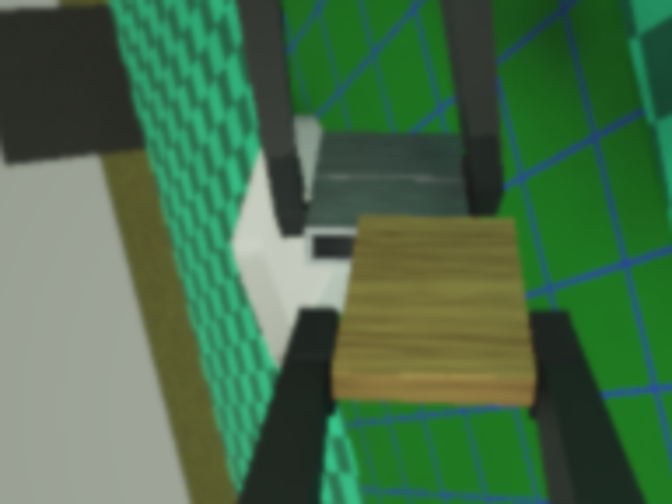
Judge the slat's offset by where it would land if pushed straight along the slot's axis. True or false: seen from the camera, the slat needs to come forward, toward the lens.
False
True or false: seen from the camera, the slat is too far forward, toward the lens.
True
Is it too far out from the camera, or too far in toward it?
Too far in toward the camera, 7.3 mm.
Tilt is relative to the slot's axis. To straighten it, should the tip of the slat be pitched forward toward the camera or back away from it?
The tip should be pitched forward toward the camera.
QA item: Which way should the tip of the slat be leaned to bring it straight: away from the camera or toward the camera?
The tip should be leaned 4° toward the camera.
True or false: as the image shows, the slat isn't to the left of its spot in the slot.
True
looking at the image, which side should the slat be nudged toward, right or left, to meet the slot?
left
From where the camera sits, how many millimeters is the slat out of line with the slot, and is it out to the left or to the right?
10.9 mm, to the right
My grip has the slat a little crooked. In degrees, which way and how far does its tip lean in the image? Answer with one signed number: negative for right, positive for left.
-2°
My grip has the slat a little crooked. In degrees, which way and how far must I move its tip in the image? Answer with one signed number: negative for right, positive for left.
2°
